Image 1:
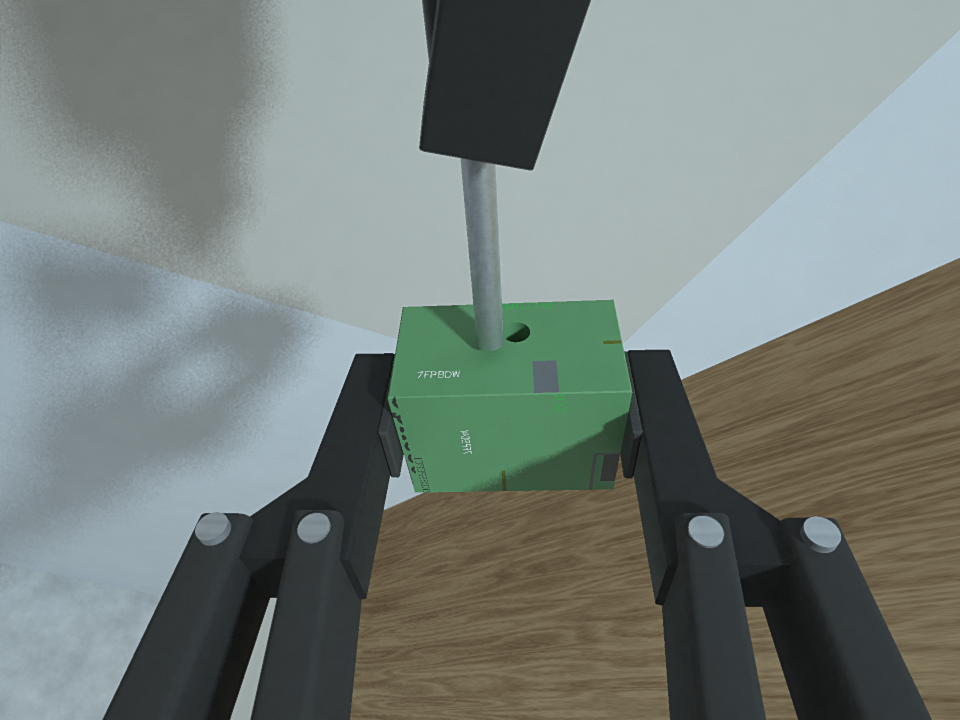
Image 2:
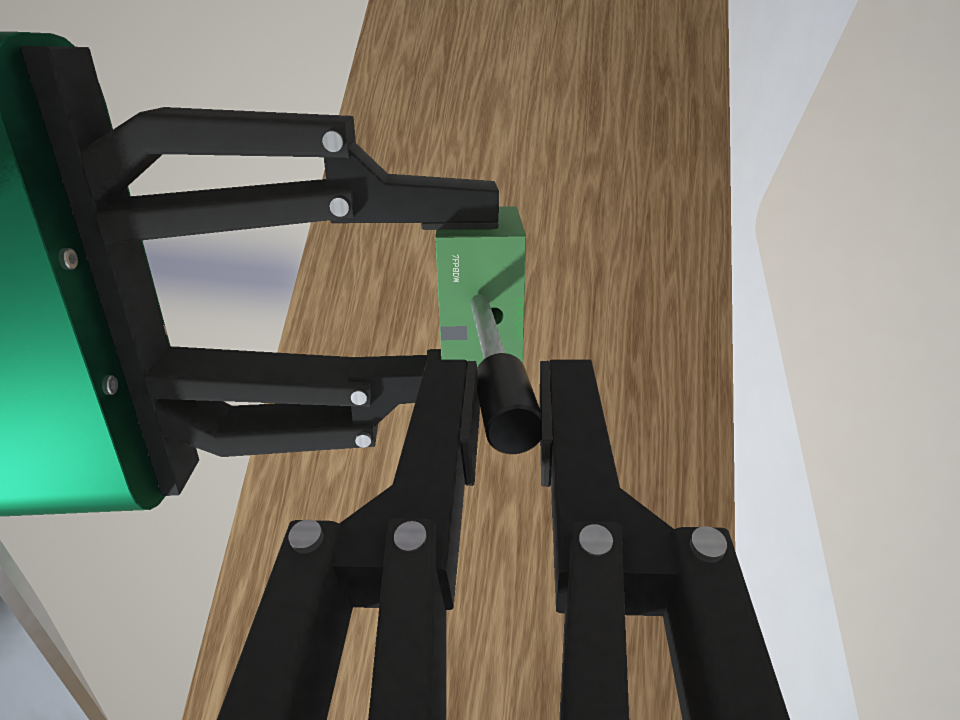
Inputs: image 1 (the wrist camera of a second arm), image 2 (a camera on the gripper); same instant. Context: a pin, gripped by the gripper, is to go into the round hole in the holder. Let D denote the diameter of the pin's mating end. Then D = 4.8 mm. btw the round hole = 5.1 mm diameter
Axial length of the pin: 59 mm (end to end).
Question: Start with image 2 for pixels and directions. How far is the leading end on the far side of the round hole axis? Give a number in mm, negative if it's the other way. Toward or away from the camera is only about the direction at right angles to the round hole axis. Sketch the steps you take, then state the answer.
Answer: Image 2: leading end at (479, 302), round hole at (493, 316)
Image 1: leading end at (490, 342), round hole at (516, 332)
Let g be the gap along the axis, d the offset away from image 2's camera, and s the offset to the right in image 2
s ≈ -3.5 mm
In image 2 it looks -3.9 mm out along the axis: 0.4 g + 0.92 d + 0.03 s = -3.9
In image 1 it looks -1.6 mm out along the axis: 0.71 g + 0.04 d + 0.7 s = -1.6
Solving: g = 1.5 mm, d = -4.8 mm
Final answer: -4.8
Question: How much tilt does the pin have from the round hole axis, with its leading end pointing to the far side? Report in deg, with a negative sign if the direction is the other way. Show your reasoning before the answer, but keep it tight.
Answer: Leading end at (479, 302)
50 mm back along its center line: (508, 405)
If it were straight, that would be at (484, 405)
The difference has a component of 1.6 px to the far side
At about 4.58 px/mm, that's 1.6 / 4.58 = 0.3 mm
Its tail end leans asin(0.3 / 50) = 0° that way
Final answer: 0
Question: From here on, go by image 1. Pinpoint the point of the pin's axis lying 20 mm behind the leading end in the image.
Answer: (483, 242)
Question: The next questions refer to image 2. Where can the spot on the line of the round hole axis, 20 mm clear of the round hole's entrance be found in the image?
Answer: (497, 350)
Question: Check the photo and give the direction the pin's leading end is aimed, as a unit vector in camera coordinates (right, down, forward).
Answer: [-0.11, -0.47, 0.88]
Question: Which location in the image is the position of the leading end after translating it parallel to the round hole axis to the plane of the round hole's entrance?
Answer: (479, 300)
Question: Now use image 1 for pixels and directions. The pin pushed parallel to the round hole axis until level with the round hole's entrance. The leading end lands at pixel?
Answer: (490, 347)
